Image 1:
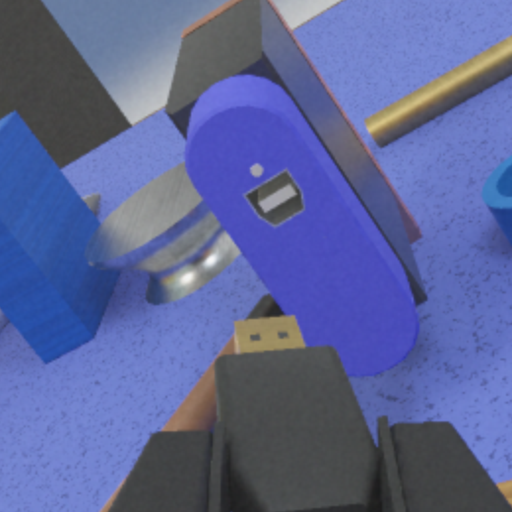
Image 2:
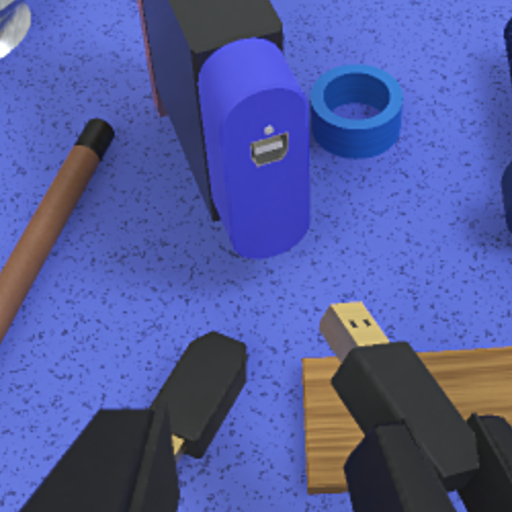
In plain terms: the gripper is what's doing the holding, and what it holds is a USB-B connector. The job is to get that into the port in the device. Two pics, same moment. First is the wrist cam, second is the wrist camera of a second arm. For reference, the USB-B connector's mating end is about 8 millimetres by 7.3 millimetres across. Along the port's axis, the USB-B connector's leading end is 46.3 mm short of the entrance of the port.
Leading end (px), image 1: (265, 342)
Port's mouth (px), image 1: (277, 200)
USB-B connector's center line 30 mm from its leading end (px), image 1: (299, 470)
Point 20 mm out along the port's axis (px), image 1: (280, 250)
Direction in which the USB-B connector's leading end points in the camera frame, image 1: [-0.11, -0.26, 0.96]
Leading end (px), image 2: (336, 314)
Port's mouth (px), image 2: (269, 150)
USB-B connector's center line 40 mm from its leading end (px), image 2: (448, 476)
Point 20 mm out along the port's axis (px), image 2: (302, 215)
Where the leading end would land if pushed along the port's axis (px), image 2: (257, 151)
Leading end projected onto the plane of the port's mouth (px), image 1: (261, 205)
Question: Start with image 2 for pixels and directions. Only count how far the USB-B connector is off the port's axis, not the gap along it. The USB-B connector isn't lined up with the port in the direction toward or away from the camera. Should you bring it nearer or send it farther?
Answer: Farther
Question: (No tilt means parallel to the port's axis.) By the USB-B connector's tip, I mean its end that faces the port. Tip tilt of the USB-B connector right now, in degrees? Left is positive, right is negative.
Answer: +7°
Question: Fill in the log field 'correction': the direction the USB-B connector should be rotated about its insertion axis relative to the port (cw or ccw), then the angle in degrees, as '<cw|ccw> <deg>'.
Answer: ccw 30
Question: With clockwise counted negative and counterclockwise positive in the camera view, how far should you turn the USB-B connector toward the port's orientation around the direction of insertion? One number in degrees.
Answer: +30°
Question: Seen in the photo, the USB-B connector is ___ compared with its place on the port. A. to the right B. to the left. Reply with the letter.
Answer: B
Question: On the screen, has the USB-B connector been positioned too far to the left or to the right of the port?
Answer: It has been positioned too far to the left.
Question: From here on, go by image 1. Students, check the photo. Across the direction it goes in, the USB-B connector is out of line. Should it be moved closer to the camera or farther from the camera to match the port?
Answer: Closer
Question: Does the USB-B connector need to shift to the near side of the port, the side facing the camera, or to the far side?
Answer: near
